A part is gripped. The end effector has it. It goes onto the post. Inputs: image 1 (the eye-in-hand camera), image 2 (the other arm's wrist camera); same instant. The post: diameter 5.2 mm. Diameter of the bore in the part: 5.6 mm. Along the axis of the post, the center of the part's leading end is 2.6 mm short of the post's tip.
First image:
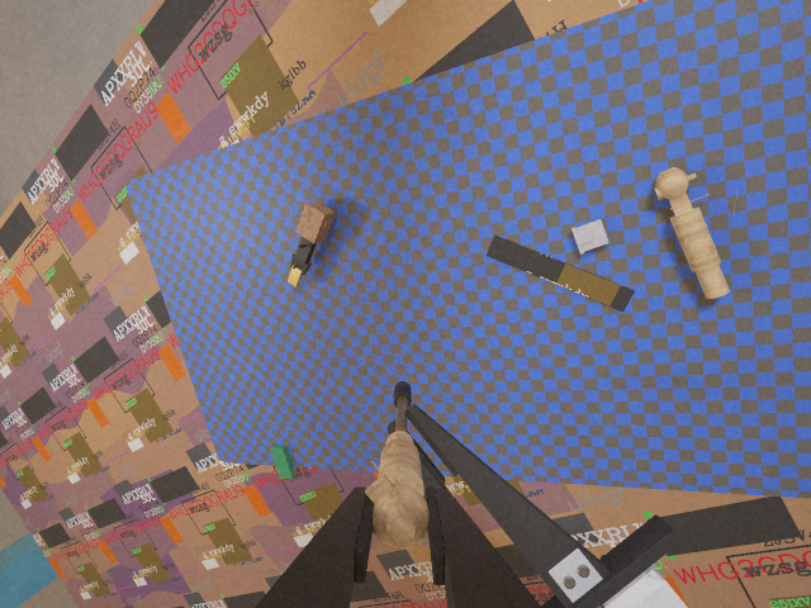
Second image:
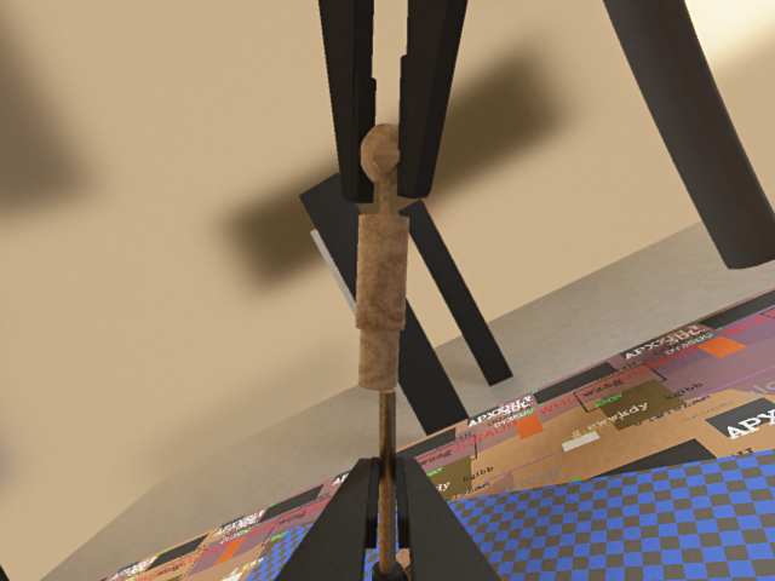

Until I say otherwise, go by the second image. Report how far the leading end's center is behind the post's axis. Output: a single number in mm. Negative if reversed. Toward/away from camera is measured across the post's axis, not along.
-3

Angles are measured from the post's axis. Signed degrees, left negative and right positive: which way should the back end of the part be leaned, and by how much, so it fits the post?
-2°

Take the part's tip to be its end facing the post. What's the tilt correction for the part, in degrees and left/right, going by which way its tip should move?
2° right

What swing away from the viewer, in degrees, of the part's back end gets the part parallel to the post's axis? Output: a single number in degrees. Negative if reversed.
-1

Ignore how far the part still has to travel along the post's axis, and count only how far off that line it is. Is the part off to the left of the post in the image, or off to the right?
It's off to the left.

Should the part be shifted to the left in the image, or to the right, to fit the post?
It should be shifted to the right.

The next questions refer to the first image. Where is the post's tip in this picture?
(401, 433)

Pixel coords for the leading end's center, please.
(399, 444)

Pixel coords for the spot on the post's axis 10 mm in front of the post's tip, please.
(401, 441)

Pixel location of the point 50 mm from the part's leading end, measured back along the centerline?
(400, 491)

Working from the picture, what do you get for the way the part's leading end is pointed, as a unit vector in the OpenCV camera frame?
[-0.01, 0.02, 1.00]

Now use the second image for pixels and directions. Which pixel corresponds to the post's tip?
(387, 390)

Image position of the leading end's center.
(377, 384)

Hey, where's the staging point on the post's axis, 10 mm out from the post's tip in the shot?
(387, 357)

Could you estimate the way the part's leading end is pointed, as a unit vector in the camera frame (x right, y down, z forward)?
[-0.04, 1.00, 0.07]

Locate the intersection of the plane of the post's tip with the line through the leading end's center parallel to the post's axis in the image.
(377, 393)

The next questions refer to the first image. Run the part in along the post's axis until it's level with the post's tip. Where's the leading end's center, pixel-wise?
(400, 442)

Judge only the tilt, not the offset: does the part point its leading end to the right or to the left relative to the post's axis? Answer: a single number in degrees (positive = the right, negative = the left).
-1
